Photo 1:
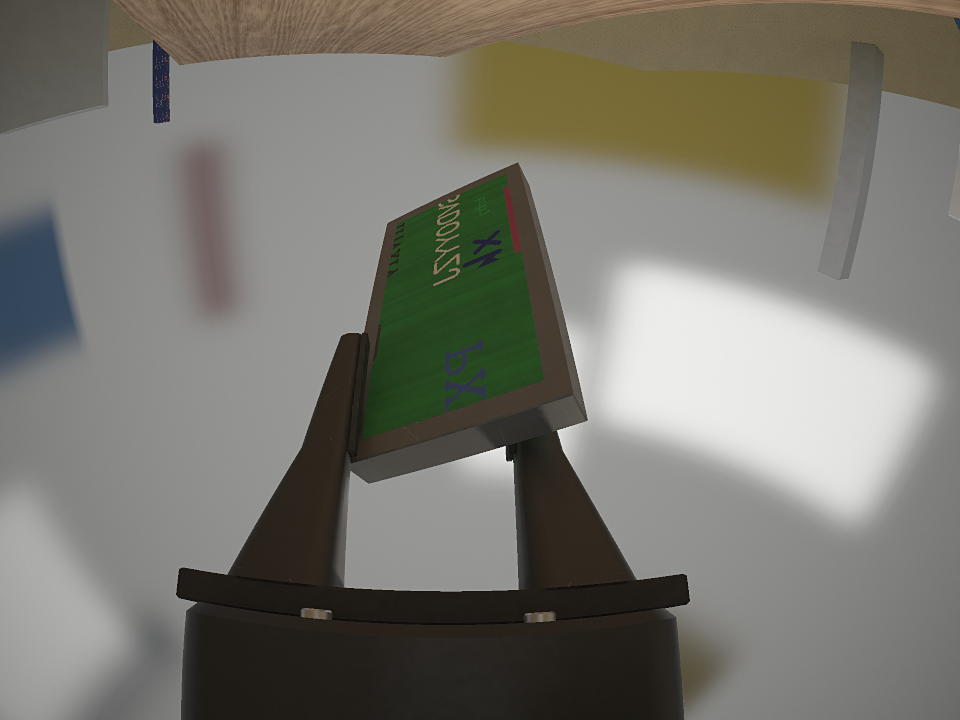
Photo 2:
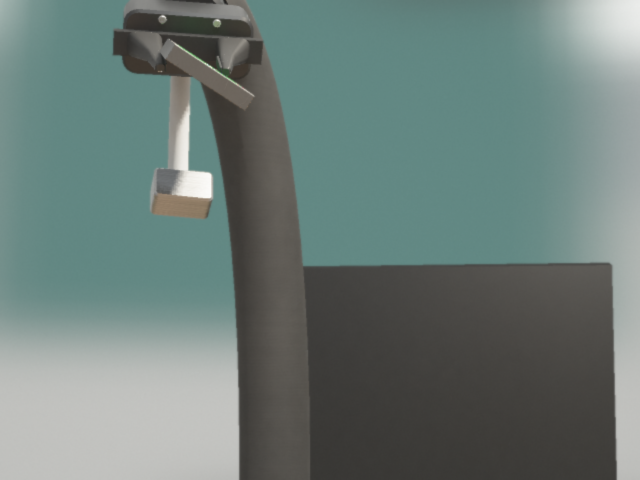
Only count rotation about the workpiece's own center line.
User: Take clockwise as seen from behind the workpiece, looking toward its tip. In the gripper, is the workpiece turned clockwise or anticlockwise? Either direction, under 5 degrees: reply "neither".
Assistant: anticlockwise
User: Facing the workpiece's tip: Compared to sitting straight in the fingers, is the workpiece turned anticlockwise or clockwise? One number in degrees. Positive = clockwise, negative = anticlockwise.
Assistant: 29.6
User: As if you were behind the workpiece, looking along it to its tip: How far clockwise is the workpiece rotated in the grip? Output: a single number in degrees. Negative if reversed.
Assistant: -29.6
